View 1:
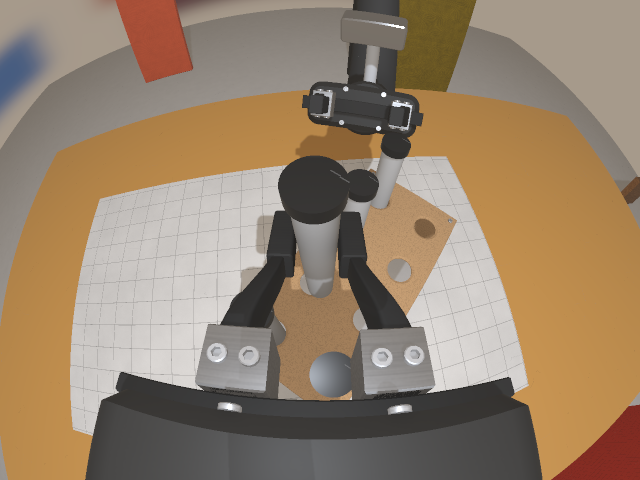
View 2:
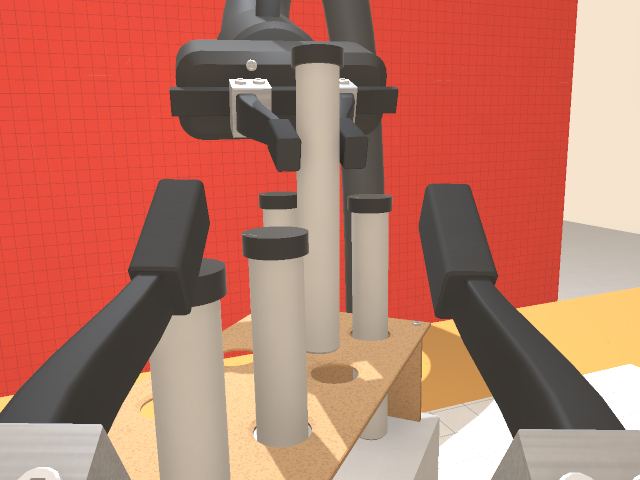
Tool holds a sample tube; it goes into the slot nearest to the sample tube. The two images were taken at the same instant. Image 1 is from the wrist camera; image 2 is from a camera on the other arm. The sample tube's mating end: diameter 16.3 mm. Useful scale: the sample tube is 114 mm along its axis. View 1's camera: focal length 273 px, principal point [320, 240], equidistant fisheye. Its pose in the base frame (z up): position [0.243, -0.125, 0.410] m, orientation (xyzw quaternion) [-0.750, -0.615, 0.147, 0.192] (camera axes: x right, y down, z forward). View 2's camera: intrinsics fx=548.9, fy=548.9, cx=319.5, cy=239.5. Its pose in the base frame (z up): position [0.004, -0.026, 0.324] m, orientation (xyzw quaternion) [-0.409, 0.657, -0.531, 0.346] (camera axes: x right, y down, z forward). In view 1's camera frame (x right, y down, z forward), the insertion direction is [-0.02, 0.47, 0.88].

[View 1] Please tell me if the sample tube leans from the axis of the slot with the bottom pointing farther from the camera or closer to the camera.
Farther

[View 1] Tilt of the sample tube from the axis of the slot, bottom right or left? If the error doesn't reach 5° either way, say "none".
none

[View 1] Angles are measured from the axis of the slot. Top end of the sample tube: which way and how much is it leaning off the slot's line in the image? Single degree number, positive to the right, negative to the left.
-1.9°

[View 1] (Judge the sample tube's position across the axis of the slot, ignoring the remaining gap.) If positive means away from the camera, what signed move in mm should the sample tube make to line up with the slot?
+5.6 mm

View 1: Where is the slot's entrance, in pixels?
[313, 281]

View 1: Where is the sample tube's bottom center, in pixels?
[320, 286]

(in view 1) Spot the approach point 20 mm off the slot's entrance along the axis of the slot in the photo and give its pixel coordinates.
[313, 271]

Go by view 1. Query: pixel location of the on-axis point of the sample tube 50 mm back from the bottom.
[318, 260]

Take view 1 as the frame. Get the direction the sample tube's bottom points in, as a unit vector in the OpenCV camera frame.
[0.02, 0.40, 0.91]

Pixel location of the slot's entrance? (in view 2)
[334, 371]

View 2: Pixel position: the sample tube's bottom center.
[319, 348]

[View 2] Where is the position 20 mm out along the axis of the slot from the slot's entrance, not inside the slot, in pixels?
[333, 322]

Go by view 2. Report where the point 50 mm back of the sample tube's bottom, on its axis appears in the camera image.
[318, 221]

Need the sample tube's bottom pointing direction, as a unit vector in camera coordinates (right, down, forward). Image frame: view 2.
[0.00, 0.99, 0.12]

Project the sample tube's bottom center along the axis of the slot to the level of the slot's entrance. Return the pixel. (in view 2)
[319, 366]

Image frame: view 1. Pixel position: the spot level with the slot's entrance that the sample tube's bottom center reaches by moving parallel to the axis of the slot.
[320, 289]

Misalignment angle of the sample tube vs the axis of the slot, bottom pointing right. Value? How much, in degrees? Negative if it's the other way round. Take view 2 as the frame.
-0.9
